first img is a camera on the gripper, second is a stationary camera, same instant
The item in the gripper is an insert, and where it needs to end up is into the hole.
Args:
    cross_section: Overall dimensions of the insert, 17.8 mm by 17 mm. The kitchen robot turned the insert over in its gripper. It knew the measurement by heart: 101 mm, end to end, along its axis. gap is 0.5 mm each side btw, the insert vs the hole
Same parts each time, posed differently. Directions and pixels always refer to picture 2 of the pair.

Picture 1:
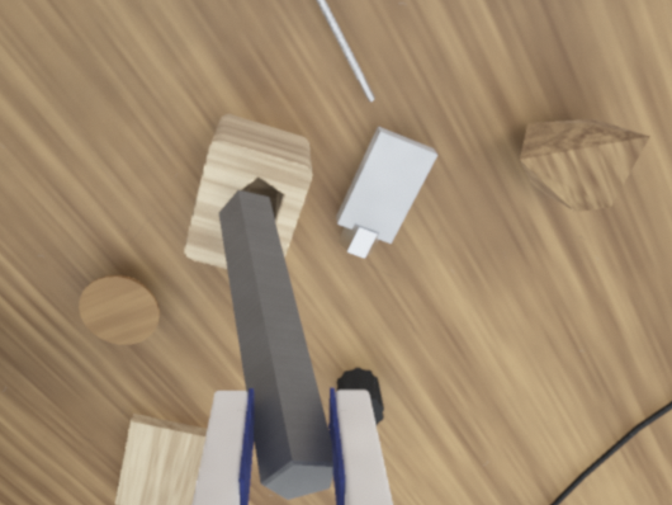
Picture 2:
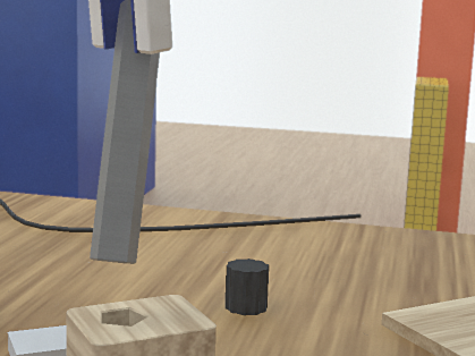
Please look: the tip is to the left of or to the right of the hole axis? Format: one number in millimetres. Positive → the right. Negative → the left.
-3.7
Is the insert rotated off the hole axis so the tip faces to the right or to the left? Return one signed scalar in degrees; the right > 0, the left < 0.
-6
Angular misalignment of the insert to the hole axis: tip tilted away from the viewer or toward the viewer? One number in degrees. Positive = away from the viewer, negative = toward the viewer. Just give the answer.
-18
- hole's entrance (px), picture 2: (122, 316)

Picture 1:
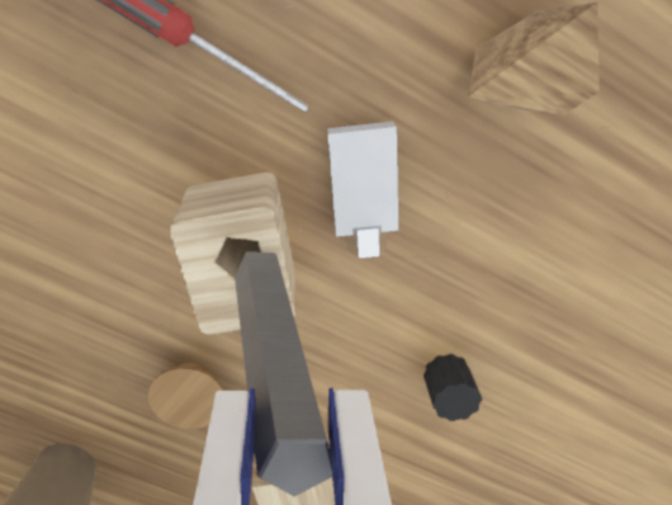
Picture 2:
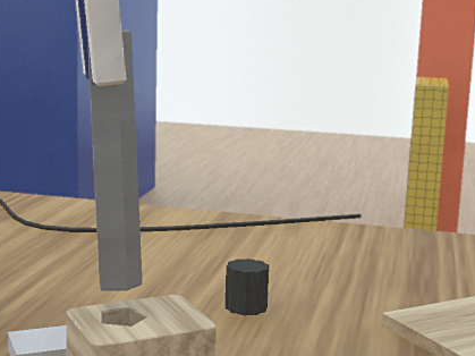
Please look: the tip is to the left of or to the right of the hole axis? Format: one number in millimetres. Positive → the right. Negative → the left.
-1.3
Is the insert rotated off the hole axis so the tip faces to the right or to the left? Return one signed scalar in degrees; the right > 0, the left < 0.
3
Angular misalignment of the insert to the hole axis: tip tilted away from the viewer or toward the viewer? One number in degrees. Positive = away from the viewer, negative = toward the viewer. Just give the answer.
-7
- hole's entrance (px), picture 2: (122, 316)

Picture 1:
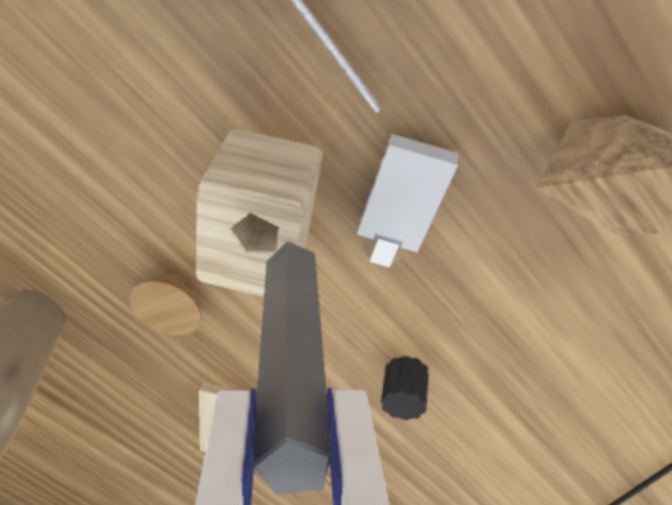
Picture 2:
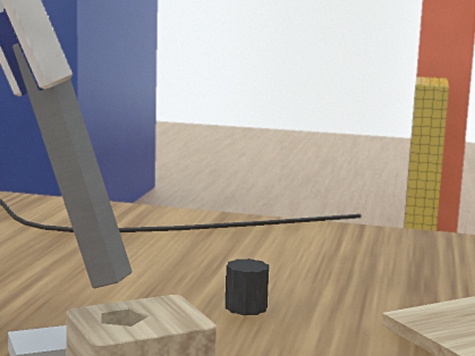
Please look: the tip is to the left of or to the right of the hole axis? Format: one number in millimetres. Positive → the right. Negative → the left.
-4.5
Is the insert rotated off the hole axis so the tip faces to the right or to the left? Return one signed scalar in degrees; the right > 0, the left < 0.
18
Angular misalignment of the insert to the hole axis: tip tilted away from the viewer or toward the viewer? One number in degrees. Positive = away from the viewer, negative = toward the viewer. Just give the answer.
-5
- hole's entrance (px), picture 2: (122, 316)

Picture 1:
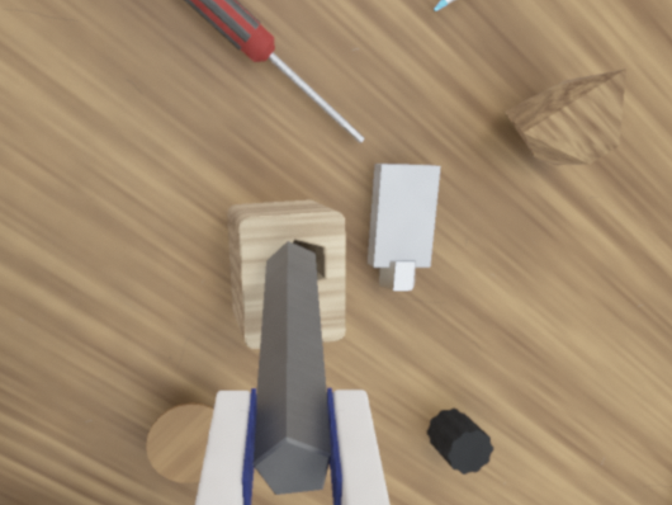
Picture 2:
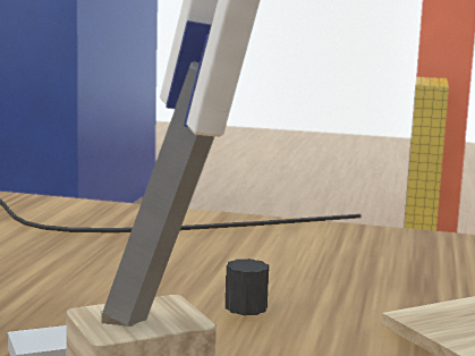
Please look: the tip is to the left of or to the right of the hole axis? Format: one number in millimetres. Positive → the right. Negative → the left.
0.3
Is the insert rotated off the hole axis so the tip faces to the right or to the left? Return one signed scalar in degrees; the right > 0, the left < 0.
-18
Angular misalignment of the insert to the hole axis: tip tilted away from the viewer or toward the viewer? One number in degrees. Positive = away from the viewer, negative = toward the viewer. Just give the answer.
7
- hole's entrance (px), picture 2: (122, 316)
